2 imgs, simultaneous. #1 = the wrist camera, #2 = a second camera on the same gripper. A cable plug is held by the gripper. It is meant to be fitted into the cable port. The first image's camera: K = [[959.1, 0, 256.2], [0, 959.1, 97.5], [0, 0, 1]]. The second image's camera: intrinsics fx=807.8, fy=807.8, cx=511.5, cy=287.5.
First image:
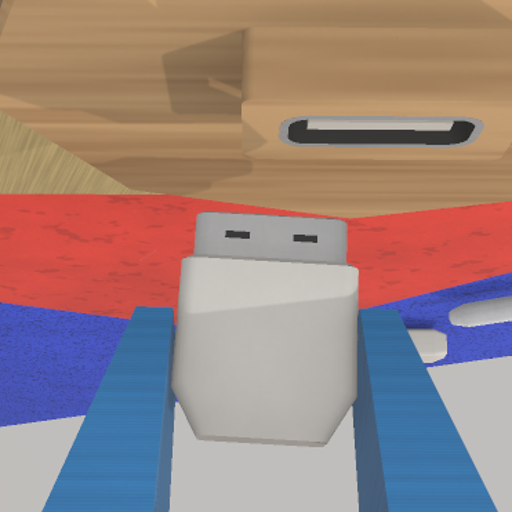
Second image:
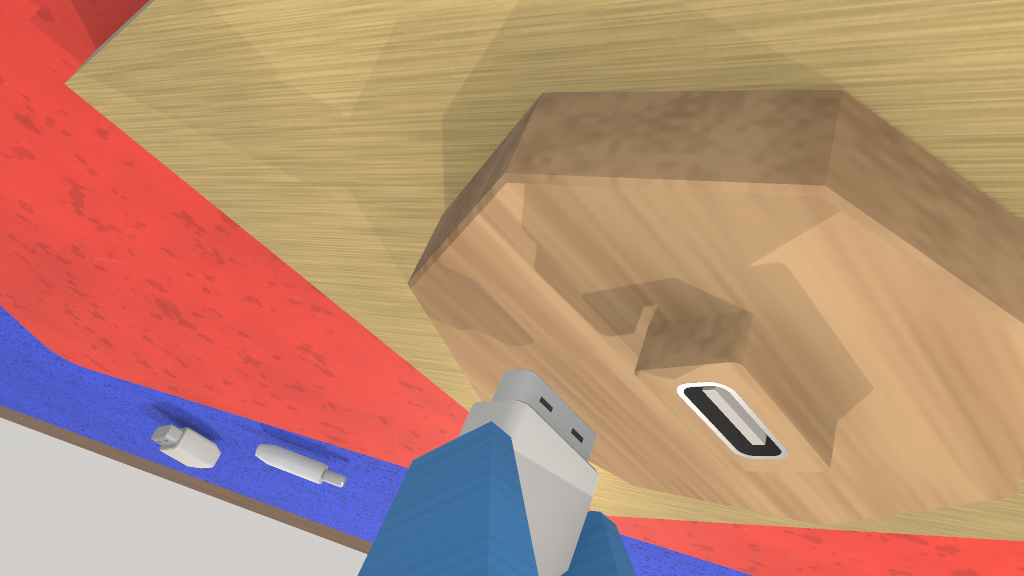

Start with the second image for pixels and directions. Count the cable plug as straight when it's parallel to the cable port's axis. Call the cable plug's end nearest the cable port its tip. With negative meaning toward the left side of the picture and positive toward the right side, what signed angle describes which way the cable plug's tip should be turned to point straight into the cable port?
-2°
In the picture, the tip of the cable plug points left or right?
right
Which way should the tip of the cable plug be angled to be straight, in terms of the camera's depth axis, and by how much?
Toward the camera, 2°
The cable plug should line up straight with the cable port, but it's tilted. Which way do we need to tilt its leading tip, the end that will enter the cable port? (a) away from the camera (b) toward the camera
b
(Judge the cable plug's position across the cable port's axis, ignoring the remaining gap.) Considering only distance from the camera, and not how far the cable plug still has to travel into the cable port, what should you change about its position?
Move it closer to the camera
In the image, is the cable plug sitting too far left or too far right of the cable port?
Left
